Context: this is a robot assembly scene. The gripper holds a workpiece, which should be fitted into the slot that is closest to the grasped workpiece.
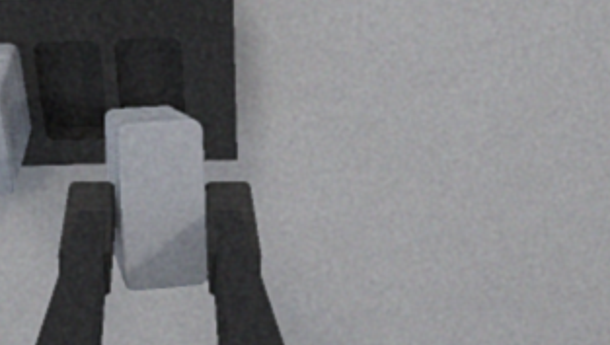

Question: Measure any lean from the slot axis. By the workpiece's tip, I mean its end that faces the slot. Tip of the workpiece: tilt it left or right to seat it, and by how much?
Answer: Right by 8°

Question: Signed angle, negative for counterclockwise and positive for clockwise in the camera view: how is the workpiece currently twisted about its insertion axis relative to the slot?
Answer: 3°

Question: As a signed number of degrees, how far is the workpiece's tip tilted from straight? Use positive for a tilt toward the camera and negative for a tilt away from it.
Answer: -32°

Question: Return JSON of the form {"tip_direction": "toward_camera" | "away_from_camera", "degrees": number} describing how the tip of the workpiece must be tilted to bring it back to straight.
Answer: {"tip_direction": "toward_camera", "degrees": 32}

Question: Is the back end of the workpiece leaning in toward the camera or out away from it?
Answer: toward
